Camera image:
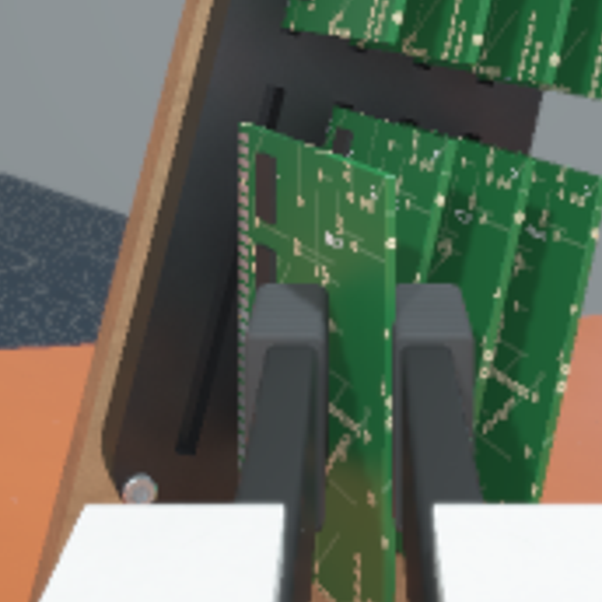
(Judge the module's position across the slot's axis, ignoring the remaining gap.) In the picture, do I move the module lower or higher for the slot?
Move it higher in the picture.

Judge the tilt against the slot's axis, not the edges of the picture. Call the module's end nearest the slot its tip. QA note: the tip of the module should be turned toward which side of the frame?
Right

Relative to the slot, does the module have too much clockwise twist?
No.
